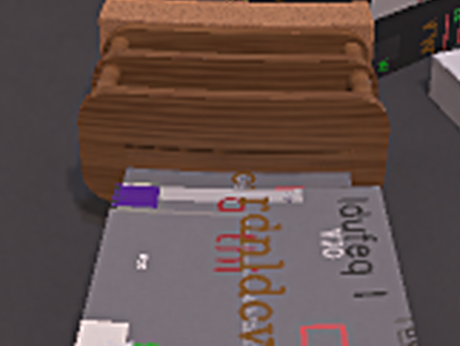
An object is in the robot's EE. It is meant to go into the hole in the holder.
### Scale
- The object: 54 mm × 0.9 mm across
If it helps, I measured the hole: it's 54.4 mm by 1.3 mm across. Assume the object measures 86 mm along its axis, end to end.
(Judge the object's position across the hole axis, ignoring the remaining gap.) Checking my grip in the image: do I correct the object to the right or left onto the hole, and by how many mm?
Left, 2.2 mm
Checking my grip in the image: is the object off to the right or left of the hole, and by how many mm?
Right, 2.2 mm
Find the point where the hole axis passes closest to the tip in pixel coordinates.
[236, 222]
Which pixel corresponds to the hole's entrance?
[238, 152]
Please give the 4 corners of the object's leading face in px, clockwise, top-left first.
[123, 183], [372, 186], [372, 189], [123, 187]
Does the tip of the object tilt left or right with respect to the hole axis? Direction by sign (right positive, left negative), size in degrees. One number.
0
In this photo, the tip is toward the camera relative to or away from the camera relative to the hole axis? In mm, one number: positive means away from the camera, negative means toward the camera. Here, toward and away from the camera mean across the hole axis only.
-9.5
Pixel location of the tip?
[248, 190]
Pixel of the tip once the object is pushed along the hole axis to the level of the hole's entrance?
[248, 121]
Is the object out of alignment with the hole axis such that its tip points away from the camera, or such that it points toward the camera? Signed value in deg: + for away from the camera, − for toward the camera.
0
